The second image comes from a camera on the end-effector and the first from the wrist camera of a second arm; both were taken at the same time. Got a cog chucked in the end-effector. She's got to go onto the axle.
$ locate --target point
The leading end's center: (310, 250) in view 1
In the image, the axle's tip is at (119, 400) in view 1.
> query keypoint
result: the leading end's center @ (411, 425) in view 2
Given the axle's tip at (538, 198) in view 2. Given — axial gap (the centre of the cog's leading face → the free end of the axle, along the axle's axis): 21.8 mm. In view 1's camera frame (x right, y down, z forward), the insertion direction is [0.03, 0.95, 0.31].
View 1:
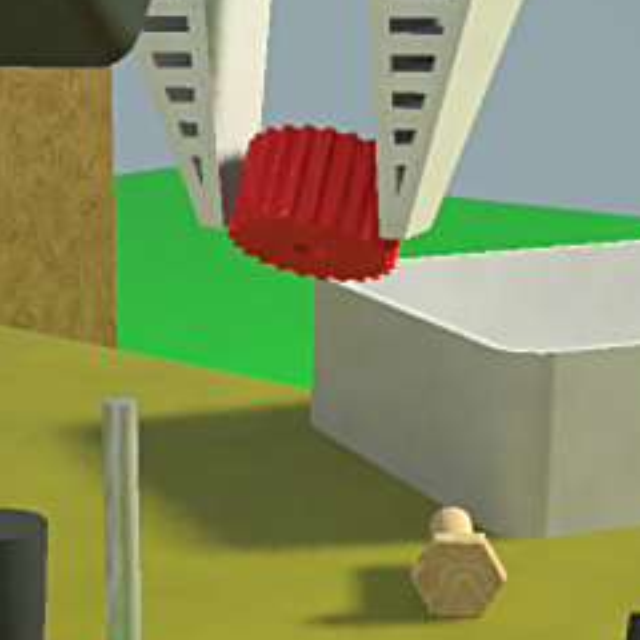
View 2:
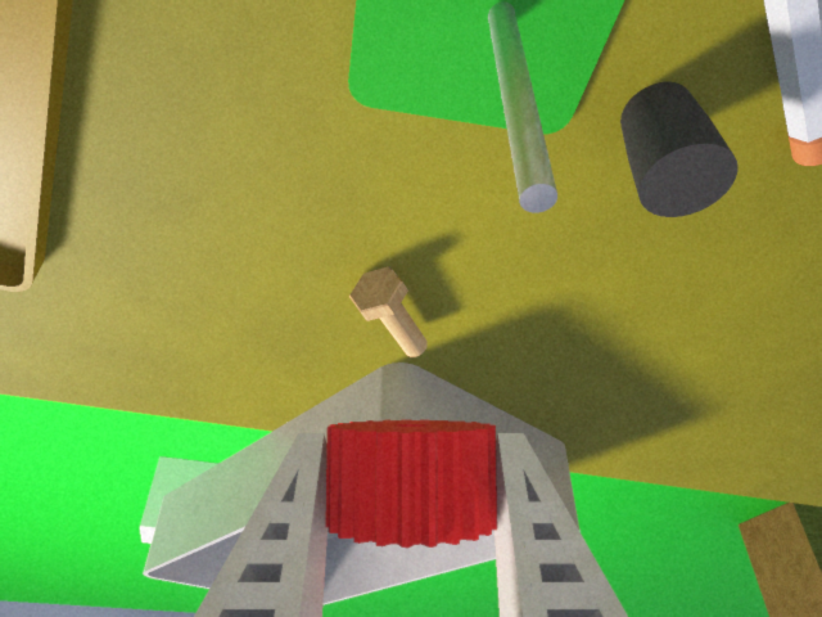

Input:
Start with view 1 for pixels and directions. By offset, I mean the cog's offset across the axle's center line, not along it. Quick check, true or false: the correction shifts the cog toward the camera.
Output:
True
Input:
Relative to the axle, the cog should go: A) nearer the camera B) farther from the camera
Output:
A
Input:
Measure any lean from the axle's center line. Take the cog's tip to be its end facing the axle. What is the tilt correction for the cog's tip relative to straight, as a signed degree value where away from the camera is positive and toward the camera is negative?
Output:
+29°
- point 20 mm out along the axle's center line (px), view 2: (558, 295)
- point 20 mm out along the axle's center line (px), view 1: (116, 286)
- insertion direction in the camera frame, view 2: [0.00, -0.78, 0.62]
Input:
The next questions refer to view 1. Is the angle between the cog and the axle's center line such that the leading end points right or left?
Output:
left
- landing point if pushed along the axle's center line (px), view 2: (411, 329)
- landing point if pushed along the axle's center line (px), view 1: (308, 369)
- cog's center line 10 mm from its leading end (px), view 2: (411, 481)
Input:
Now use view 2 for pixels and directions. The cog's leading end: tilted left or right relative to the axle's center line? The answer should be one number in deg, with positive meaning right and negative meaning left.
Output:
4
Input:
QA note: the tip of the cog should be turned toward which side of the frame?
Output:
Left
